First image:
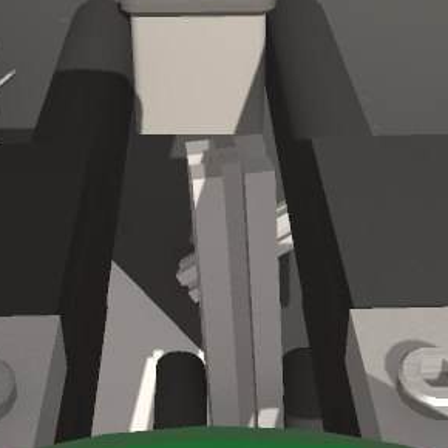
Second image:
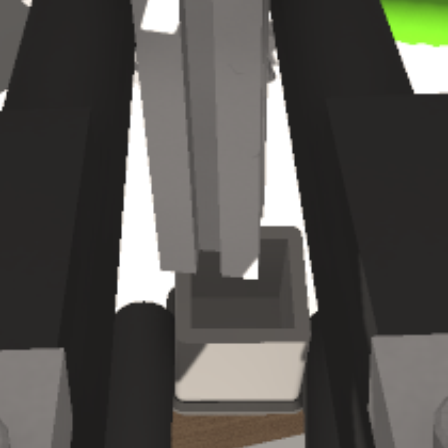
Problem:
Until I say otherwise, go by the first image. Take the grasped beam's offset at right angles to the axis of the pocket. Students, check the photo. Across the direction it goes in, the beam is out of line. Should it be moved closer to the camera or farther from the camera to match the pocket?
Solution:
Closer

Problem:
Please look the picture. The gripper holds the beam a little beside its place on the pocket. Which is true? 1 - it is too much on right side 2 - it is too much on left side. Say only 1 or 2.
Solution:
1

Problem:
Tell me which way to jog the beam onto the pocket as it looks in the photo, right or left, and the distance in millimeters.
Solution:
Left, 4.8 millimeters

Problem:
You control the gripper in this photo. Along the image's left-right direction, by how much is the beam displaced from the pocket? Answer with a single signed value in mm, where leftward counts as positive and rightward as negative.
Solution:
-4.8 mm

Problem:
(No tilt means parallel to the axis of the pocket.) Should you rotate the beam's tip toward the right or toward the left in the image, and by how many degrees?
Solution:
Toward the right, 3°

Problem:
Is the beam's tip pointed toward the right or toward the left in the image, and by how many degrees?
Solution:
Toward the left, 3°

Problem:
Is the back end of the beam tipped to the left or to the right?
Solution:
right
